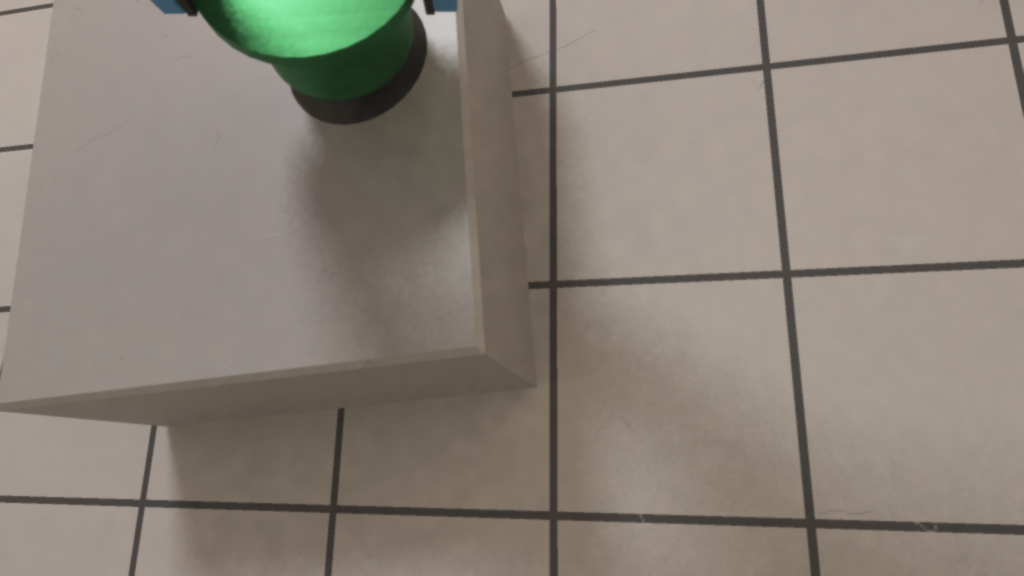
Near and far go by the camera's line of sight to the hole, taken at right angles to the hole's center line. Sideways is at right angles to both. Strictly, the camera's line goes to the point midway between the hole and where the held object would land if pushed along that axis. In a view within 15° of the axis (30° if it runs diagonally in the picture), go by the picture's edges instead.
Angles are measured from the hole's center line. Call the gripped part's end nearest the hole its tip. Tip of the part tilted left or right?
Left
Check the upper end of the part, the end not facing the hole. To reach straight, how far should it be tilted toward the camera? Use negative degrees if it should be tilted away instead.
-8°
